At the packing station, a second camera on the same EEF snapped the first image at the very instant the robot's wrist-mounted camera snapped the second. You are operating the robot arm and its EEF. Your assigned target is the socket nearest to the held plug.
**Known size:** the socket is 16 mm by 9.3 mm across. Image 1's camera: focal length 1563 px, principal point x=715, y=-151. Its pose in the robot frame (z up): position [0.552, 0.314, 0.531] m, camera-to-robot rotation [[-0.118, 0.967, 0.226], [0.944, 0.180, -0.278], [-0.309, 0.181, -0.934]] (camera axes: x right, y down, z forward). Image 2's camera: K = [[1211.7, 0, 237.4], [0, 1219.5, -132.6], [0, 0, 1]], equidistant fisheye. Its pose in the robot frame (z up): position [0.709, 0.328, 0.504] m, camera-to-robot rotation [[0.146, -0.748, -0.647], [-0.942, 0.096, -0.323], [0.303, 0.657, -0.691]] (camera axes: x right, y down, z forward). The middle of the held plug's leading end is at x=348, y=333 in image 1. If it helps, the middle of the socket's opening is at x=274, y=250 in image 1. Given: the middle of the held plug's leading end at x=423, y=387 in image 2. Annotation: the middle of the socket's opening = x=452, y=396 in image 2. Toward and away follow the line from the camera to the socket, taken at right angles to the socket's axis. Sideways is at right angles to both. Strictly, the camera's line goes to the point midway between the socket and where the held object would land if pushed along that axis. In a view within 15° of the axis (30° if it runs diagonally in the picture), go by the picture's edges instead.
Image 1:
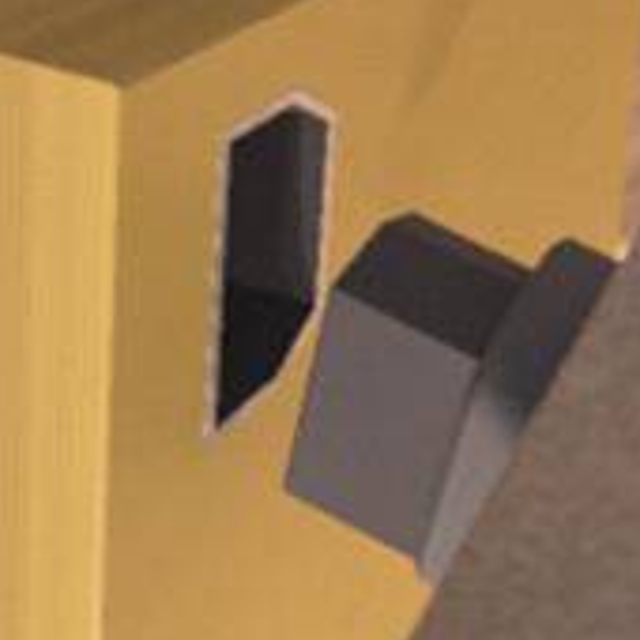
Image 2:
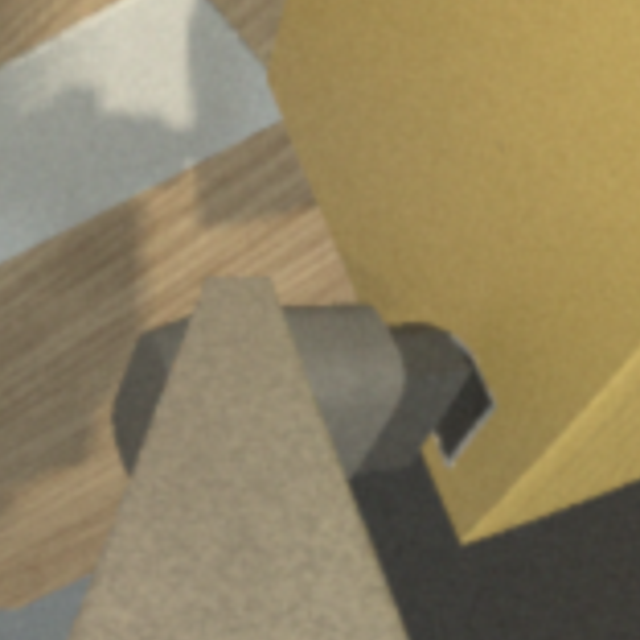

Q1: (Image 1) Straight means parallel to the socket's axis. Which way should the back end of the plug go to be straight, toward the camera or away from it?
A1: Toward the camera, by 12°.

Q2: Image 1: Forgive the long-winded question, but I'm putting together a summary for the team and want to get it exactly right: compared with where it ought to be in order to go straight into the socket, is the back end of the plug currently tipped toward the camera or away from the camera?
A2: Away

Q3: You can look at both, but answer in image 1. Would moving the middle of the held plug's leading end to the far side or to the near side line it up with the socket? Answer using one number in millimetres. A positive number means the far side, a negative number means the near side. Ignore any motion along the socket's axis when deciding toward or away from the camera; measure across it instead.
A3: -3

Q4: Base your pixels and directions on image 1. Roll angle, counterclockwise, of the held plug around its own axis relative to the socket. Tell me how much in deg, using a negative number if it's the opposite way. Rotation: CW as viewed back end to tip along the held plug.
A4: +13
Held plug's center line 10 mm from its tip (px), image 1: x=517, y=418
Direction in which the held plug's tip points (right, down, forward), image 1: [-0.91, -0.40, 0.14]
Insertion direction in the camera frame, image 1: [-0.94, -0.18, 0.28]
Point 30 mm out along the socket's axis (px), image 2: x=183, y=467
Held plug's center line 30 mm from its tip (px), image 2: x=152, y=406
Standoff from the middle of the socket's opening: 4 mm
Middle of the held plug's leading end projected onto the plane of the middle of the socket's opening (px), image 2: x=460, y=377
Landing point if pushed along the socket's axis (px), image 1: x=276, y=311
